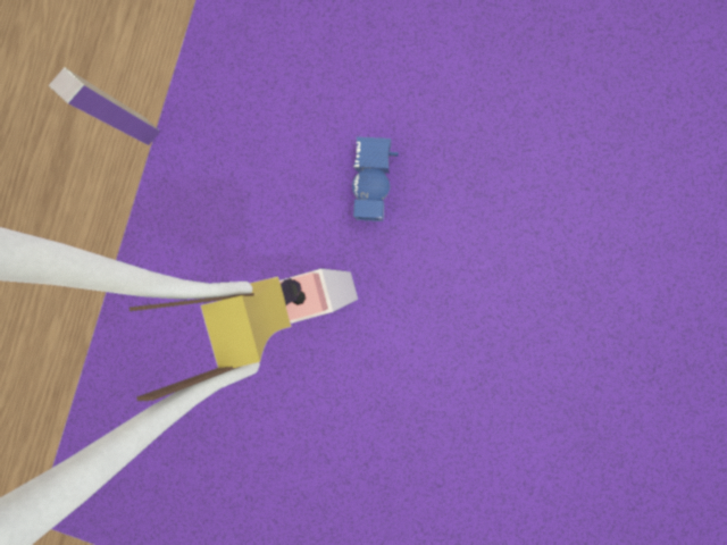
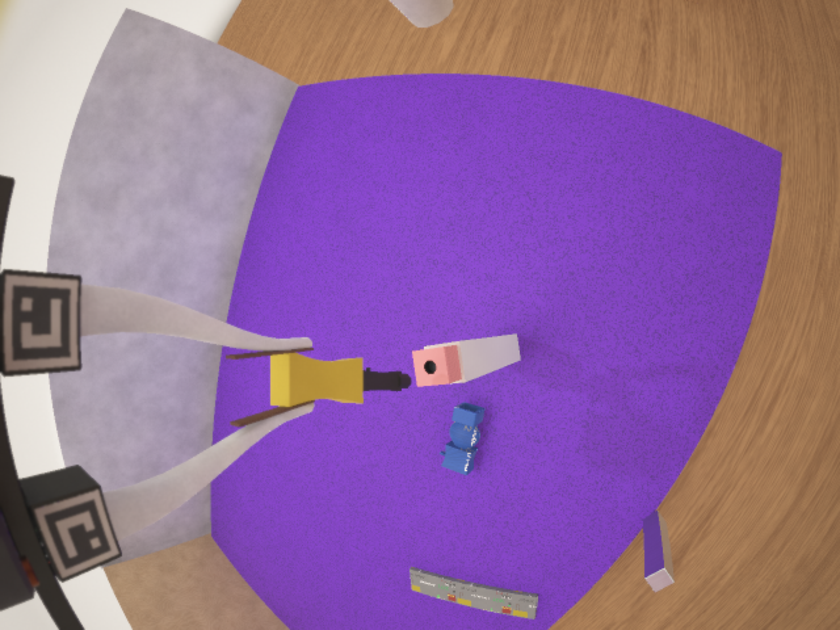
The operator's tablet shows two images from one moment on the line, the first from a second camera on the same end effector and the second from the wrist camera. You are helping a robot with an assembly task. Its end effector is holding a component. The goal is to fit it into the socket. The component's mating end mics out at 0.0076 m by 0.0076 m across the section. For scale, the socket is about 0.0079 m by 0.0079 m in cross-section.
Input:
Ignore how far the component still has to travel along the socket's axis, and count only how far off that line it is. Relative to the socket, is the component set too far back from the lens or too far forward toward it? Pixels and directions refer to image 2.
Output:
Too far back from the lens, 5 mm.
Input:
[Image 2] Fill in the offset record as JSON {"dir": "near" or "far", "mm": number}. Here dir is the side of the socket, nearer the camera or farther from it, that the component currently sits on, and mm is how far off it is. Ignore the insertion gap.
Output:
{"dir": "far", "mm": 5}
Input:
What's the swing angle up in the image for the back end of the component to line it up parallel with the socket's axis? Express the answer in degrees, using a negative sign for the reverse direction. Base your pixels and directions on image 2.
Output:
-8
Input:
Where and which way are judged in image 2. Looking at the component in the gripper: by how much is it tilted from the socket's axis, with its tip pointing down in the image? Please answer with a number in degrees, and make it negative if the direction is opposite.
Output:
8
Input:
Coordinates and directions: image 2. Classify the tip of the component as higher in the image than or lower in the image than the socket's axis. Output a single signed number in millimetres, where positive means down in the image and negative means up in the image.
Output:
4
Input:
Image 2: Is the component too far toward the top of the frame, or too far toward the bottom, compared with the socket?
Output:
Too far toward the bottom
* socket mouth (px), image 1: (298, 297)
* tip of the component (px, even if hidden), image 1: (293, 287)
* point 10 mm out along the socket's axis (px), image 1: (293, 298)
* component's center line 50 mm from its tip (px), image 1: (261, 311)
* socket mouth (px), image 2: (430, 367)
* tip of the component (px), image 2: (405, 381)
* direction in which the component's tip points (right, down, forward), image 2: [0.54, 0.14, 0.83]
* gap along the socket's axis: 20 mm
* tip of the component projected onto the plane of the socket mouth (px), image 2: (424, 376)
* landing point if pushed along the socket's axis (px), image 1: (303, 286)
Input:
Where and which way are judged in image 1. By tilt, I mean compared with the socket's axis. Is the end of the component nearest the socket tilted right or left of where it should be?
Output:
left
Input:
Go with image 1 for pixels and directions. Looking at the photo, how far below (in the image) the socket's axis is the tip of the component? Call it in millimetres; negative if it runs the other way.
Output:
-6
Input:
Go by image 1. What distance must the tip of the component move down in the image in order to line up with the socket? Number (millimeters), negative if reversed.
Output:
6
